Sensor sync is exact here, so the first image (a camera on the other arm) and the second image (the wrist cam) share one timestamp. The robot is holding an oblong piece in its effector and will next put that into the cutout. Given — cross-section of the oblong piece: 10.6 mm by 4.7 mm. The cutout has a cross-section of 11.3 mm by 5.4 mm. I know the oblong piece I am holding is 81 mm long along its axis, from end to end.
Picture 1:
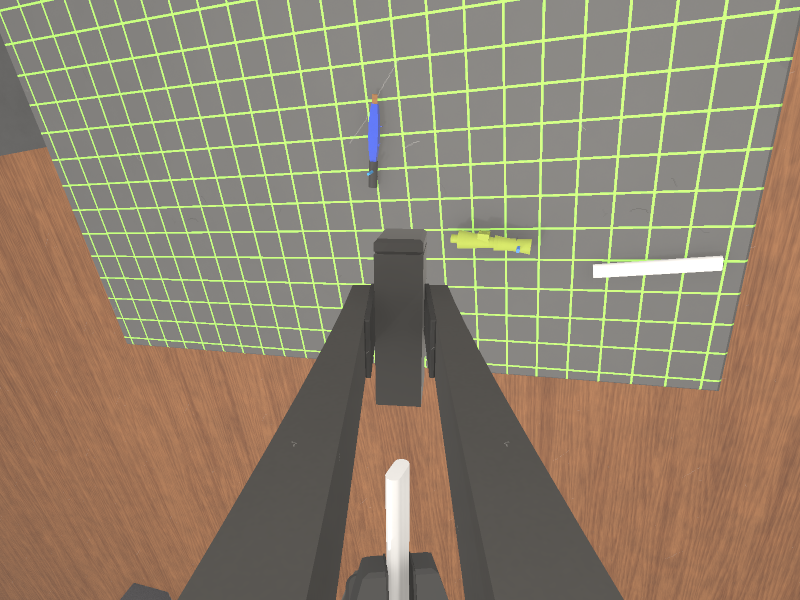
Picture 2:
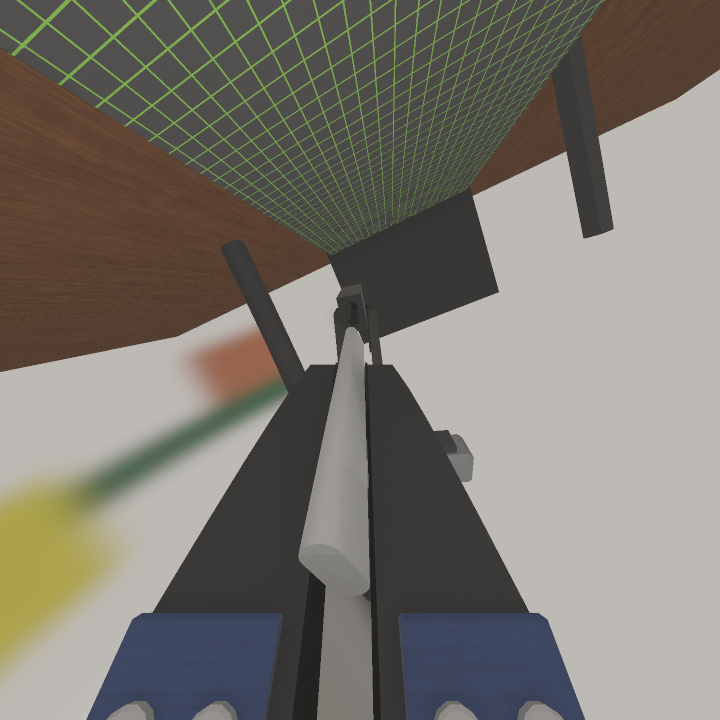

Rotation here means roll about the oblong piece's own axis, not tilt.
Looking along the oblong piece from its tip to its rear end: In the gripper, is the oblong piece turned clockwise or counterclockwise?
Clockwise
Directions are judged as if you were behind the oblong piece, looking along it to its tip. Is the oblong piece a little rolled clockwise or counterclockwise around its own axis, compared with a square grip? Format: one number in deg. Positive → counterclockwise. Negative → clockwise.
+28.9
